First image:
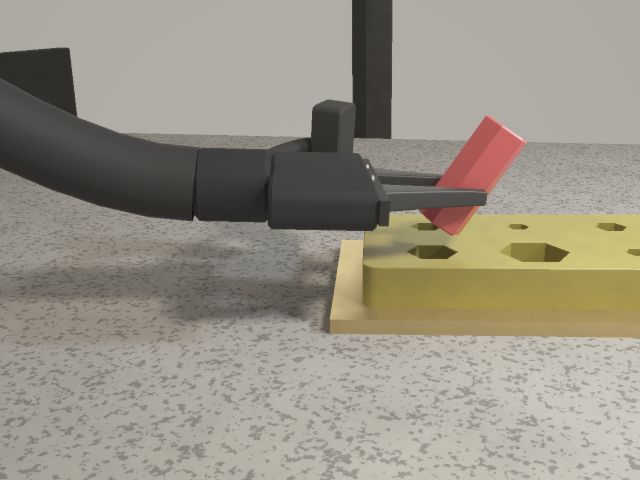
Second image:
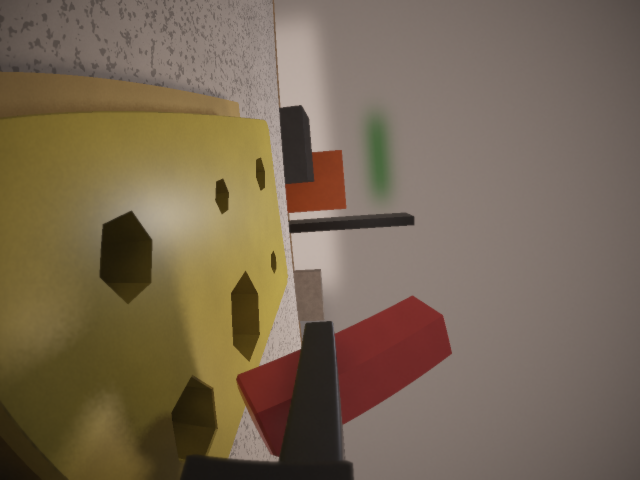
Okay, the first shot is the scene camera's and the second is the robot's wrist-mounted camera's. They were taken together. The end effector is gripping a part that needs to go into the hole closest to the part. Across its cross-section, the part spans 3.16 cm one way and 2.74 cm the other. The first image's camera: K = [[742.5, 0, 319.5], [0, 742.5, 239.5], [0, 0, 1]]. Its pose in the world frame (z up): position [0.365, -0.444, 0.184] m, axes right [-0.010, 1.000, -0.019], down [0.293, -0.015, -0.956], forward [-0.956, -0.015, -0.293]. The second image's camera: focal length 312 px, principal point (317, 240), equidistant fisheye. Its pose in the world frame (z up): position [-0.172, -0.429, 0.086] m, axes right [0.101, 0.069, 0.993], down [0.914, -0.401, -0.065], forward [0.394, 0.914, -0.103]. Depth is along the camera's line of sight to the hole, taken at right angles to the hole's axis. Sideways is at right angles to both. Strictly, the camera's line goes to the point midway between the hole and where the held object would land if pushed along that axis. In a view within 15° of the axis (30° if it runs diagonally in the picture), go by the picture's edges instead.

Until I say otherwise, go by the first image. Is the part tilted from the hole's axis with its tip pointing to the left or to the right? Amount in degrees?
left, 34°
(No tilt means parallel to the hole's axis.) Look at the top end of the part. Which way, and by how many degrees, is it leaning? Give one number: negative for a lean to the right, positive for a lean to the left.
-34°
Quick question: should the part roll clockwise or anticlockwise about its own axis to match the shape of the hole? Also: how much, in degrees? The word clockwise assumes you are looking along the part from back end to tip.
clockwise, 6°
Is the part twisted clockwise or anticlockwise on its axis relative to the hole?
anticlockwise
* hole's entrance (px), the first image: (432, 251)
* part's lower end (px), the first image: (438, 223)
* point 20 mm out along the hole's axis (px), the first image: (433, 221)
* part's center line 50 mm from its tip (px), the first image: (485, 158)
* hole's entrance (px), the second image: (197, 422)
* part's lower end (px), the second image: (253, 419)
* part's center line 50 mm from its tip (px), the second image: (382, 356)
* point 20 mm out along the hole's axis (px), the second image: (255, 429)
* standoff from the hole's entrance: 18.8 mm
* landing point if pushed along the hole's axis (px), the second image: (199, 413)
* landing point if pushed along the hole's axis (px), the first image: (437, 251)
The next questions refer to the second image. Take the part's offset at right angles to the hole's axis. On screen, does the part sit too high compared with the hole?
Yes
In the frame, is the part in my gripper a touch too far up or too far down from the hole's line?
up
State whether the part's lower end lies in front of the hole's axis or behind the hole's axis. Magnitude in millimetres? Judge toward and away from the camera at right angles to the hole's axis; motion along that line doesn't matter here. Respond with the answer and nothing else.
behind, 1.1 mm
